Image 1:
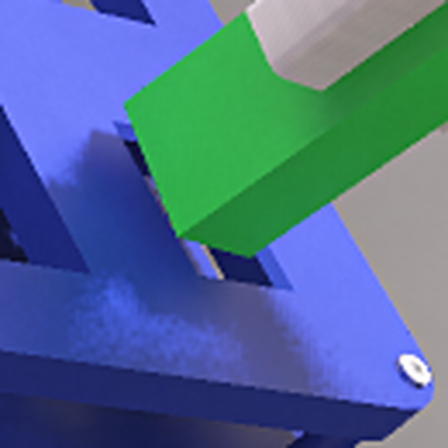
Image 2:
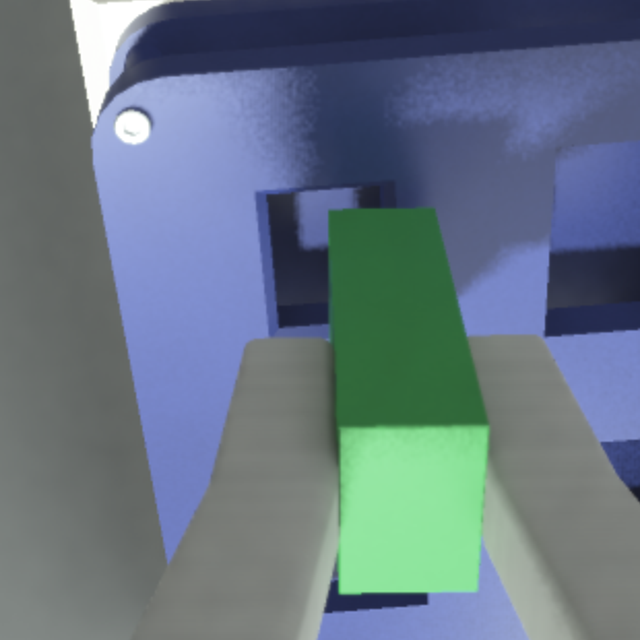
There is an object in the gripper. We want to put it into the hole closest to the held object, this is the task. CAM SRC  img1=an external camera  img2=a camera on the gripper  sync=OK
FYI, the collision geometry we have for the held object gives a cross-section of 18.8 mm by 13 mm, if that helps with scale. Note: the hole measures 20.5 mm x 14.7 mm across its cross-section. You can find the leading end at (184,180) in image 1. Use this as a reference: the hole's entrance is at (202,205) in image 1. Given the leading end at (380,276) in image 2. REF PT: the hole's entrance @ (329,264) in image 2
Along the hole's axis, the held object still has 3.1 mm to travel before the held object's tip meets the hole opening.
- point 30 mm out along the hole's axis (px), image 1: (380,42)
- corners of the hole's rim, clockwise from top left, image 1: (123,130), (204,147), (282,281), (200,267)
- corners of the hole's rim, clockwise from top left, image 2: (266,199), (384,190), (388,325), (278,334)
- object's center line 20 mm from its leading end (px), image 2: (391,360)
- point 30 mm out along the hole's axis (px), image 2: (348,417)
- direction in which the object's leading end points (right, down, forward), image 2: [0.00, -0.46, 0.89]
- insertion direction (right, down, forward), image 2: [-0.05, -0.54, 0.84]
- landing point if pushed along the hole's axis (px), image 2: (377,262)
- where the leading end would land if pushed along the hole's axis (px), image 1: (167,197)
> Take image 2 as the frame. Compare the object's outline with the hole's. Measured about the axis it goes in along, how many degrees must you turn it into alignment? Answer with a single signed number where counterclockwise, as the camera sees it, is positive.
+3 degrees
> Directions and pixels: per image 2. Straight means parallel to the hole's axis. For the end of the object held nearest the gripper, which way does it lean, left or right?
left
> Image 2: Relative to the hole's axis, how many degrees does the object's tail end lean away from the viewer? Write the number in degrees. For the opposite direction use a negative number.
-6
